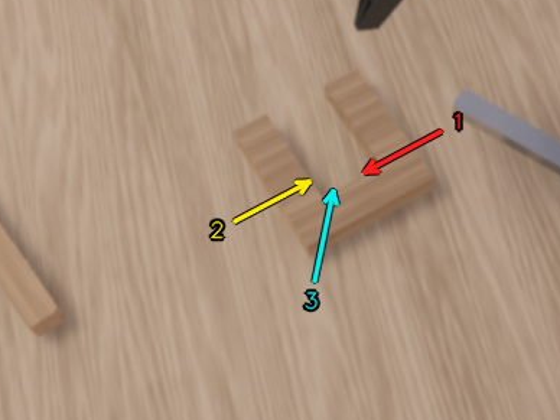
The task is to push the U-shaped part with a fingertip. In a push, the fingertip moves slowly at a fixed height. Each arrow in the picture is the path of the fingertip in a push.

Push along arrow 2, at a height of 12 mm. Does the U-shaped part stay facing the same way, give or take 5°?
Yes

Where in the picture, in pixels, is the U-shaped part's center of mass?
(338, 167)

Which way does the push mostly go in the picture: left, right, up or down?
right

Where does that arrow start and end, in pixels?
From (235, 221) to (309, 182)
